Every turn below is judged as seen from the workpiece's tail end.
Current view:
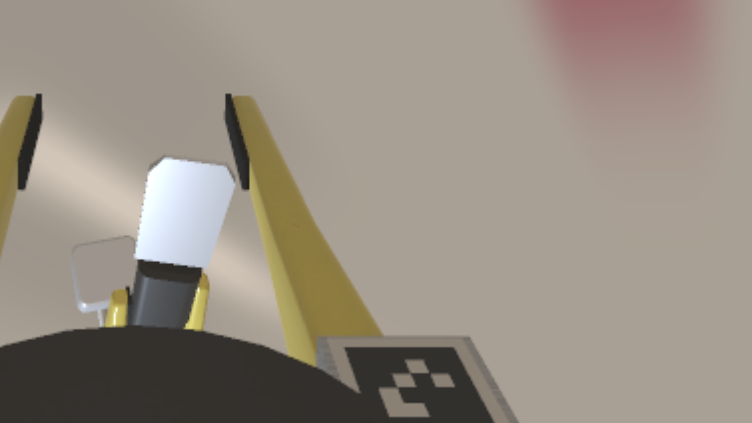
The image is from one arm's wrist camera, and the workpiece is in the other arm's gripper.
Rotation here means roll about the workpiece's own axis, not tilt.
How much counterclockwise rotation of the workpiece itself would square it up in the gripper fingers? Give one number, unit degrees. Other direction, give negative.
-18
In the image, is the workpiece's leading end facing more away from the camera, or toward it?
Toward
